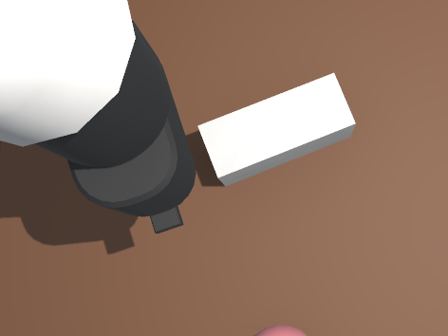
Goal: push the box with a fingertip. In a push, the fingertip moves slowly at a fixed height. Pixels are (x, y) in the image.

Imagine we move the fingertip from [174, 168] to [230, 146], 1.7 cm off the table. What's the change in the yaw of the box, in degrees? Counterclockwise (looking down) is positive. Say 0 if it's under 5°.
0
